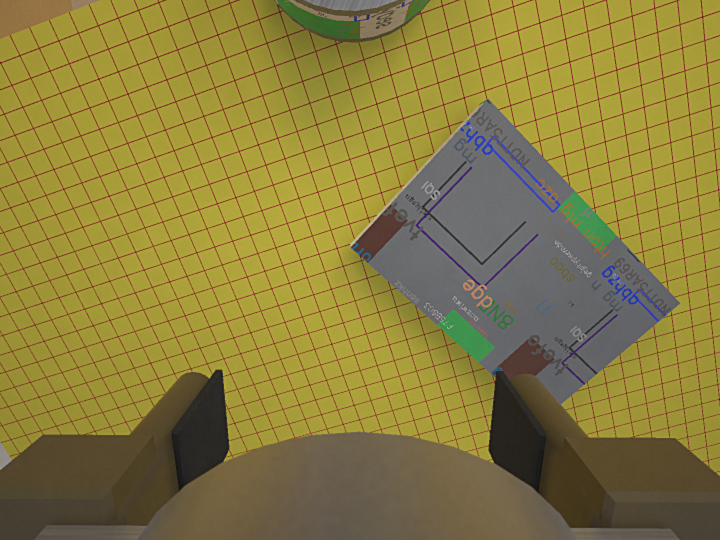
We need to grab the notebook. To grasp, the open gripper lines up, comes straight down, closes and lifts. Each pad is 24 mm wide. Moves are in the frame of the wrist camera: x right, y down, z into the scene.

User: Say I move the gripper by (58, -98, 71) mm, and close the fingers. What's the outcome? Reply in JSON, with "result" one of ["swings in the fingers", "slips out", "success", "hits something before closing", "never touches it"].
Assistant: {"result": "slips out"}

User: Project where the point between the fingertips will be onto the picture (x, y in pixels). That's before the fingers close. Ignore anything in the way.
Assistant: (490, 134)

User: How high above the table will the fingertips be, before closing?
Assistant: 6 mm

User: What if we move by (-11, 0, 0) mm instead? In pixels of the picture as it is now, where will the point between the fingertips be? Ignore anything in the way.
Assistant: (317, 410)

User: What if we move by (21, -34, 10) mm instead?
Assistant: (432, 281)

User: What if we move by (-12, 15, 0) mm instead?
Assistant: (314, 466)

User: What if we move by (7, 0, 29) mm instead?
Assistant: (380, 379)

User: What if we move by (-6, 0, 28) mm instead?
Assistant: (340, 380)

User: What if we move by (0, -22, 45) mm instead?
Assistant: (359, 308)

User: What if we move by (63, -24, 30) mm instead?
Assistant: (542, 309)

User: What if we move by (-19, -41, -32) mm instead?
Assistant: (252, 248)
